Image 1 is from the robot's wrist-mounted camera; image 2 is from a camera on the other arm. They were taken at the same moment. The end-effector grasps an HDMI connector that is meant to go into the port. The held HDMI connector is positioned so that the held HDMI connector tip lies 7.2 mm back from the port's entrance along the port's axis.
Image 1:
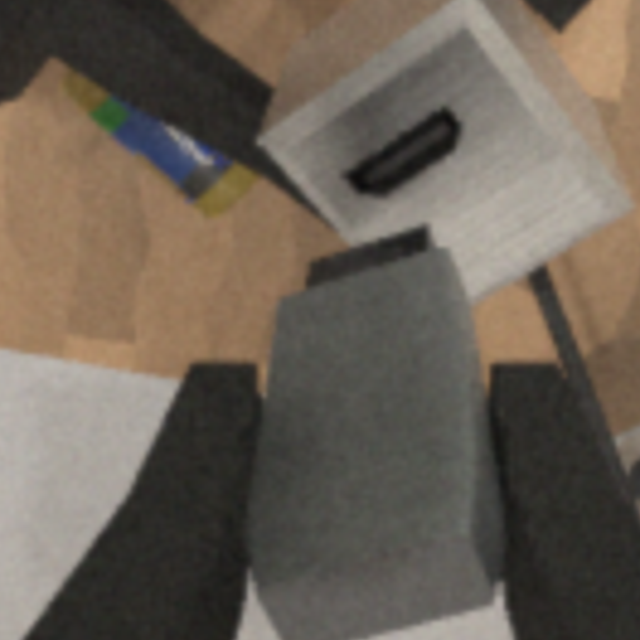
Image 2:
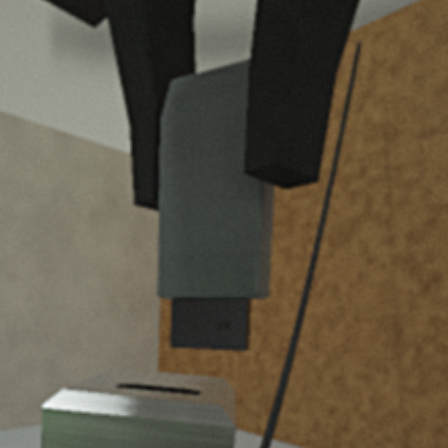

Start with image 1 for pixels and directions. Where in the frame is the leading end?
[374, 258]

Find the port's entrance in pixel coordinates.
[407, 156]

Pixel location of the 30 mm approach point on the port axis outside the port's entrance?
[401, 304]

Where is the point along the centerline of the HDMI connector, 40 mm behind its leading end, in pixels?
[375, 532]

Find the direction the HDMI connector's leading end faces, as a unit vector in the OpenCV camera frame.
[0.00, -0.40, 0.92]

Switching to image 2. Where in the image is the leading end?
[210, 348]

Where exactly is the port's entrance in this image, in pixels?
[158, 388]

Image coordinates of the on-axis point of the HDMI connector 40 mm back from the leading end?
[218, 116]

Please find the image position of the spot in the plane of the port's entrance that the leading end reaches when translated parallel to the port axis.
[207, 388]

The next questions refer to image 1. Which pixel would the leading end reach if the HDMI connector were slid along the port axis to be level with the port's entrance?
[377, 226]

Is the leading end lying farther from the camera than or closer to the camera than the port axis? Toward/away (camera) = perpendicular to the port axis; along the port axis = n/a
farther

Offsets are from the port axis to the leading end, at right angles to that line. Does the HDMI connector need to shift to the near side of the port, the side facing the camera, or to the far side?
near

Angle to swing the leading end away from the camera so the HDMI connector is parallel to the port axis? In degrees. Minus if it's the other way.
-1

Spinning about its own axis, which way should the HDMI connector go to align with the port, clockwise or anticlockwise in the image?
It should go anticlockwise.

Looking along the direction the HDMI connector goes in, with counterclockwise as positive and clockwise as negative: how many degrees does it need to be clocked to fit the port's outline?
17°

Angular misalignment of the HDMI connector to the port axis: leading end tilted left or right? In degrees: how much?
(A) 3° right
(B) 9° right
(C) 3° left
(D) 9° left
C

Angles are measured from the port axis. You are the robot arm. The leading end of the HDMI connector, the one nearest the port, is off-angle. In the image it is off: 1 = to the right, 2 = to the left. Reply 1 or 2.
2
